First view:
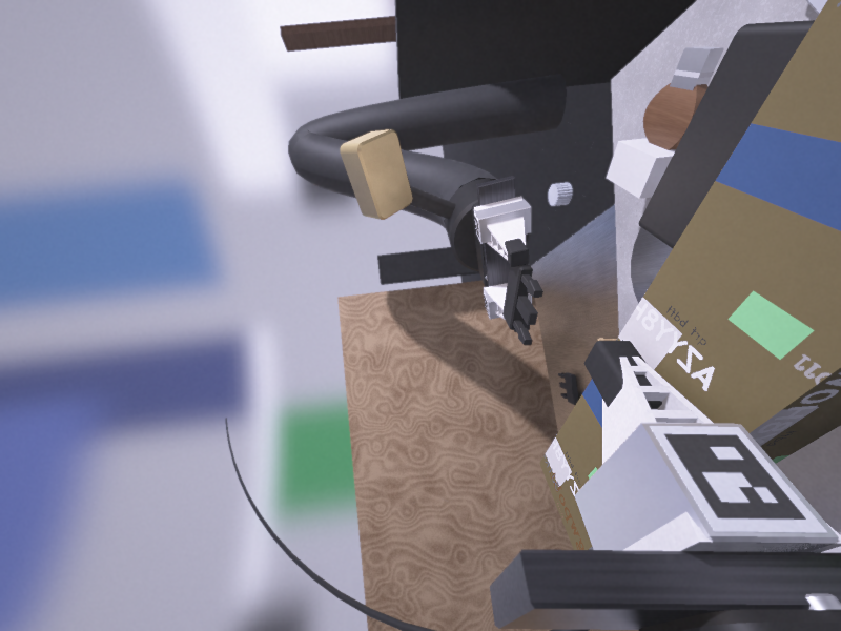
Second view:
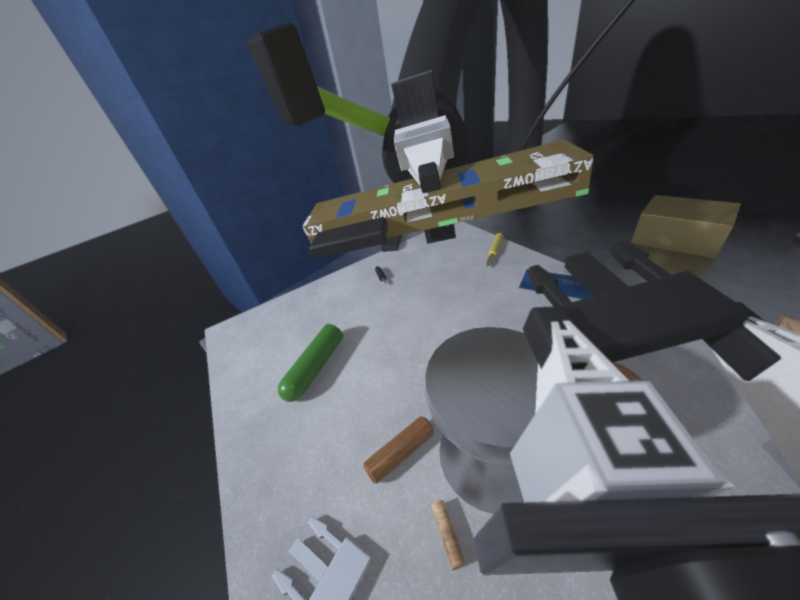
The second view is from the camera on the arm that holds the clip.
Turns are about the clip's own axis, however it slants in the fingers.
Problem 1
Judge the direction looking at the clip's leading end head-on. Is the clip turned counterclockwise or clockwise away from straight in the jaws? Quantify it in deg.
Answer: clockwise, 13°
